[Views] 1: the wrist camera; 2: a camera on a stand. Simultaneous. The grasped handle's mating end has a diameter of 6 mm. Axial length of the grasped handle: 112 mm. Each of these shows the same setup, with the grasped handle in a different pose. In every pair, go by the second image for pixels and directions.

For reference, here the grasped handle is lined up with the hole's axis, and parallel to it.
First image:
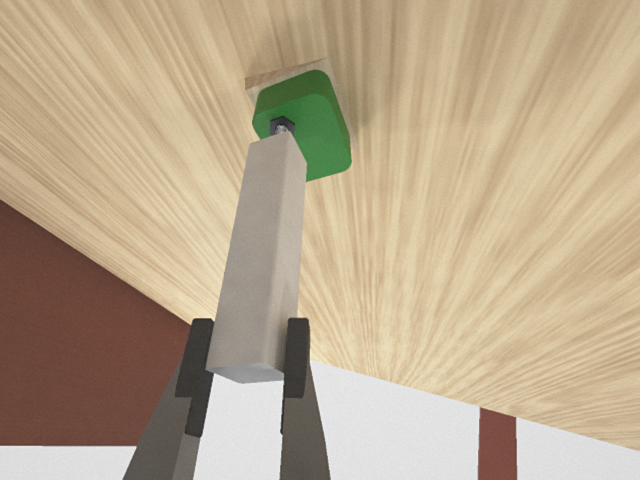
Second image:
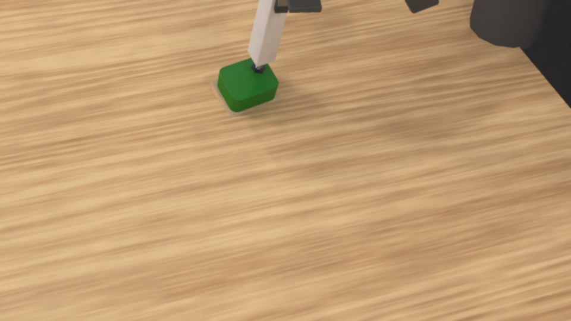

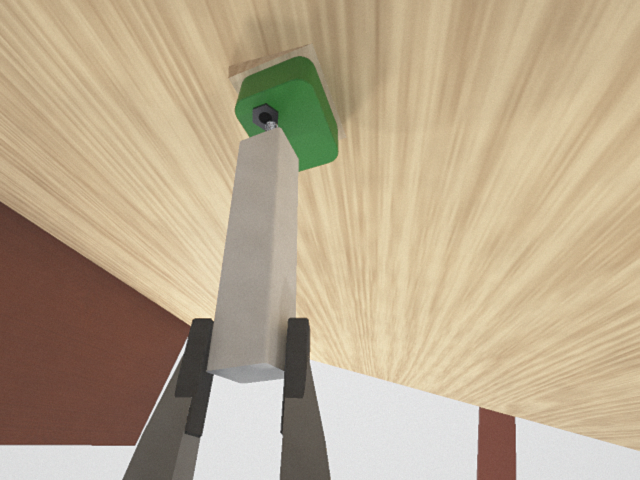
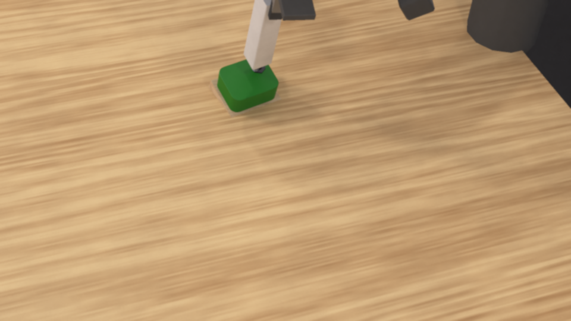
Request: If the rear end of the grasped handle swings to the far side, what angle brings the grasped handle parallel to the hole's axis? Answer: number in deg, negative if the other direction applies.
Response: +3

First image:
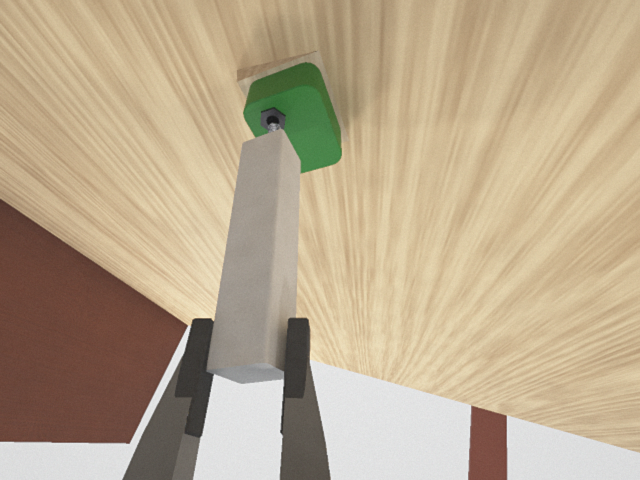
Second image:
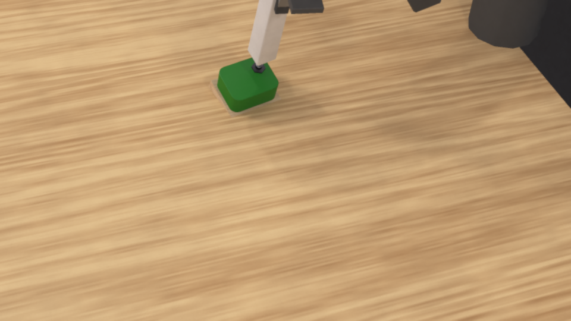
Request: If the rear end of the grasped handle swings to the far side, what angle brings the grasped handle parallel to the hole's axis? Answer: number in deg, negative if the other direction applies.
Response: +2

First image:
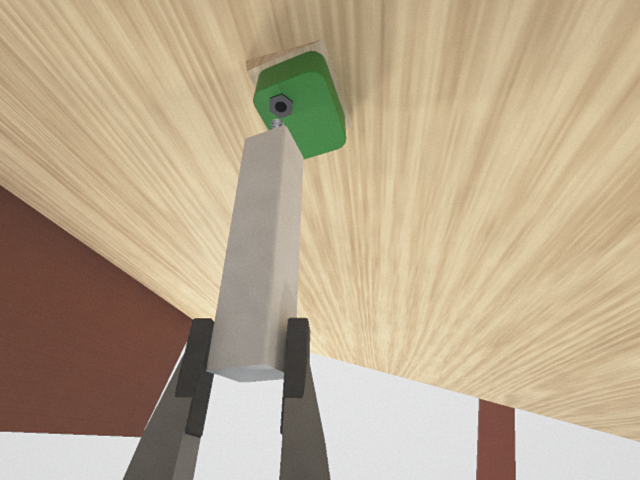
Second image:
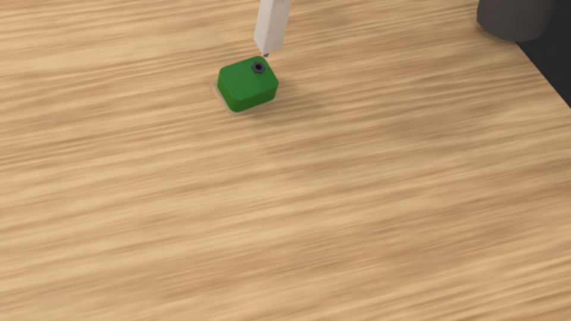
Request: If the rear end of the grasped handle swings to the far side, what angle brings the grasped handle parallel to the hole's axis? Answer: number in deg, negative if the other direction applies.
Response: +2
